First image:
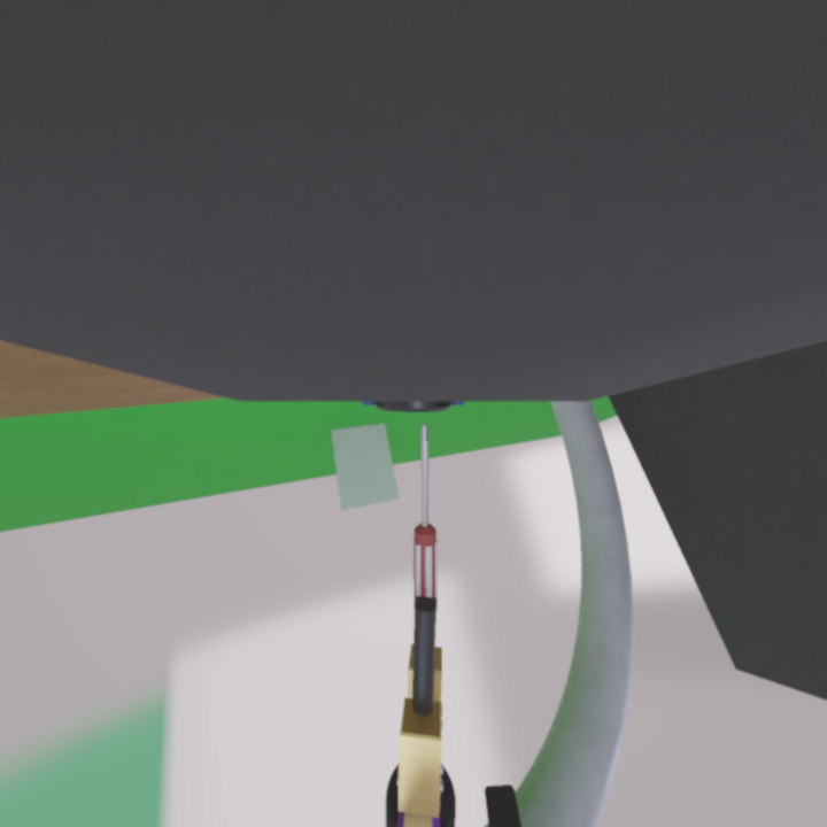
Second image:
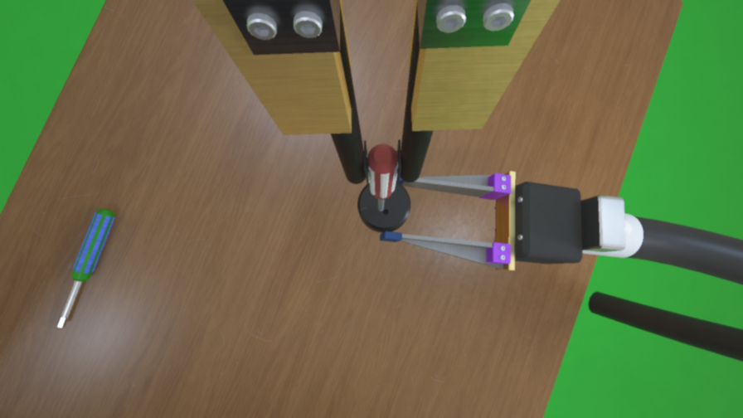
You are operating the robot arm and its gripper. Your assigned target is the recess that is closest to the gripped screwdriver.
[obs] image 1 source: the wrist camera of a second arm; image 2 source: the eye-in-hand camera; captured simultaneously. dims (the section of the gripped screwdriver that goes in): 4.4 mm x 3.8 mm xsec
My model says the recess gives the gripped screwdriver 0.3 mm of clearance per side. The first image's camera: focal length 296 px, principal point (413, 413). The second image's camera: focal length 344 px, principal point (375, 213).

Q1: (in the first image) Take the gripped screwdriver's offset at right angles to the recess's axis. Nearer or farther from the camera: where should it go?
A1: nearer

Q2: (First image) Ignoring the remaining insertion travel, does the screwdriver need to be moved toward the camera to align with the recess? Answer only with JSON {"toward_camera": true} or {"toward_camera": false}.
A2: {"toward_camera": true}
